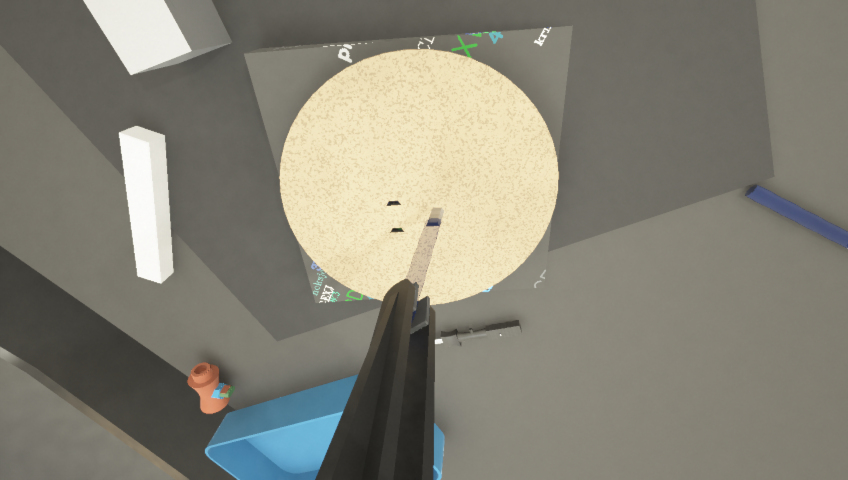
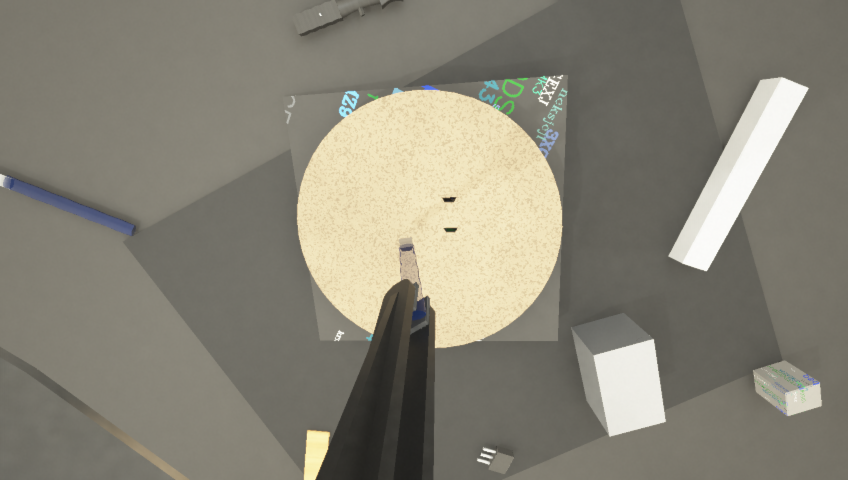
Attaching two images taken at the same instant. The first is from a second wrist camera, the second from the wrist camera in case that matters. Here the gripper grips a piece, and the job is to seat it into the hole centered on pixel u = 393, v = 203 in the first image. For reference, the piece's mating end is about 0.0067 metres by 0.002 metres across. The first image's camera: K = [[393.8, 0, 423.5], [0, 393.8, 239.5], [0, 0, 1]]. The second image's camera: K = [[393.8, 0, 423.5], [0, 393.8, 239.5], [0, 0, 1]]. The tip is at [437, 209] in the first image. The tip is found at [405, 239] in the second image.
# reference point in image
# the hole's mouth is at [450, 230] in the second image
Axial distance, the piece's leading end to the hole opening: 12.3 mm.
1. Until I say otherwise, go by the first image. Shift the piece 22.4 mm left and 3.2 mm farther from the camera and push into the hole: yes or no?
No. Swing the piece's rear end 11 deg right, pivoting on its tip. Twist it 4 deg clockwise, as seen from its rear end. Then make that move, and slide it straight in.

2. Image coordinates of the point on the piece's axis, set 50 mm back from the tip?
[418, 267]

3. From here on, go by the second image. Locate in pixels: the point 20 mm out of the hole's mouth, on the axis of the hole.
[448, 240]

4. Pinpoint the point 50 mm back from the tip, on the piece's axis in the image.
[410, 276]

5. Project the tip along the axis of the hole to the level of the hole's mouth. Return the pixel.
[409, 233]

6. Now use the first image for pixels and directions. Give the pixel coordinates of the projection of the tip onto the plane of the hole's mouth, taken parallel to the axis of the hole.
[436, 198]
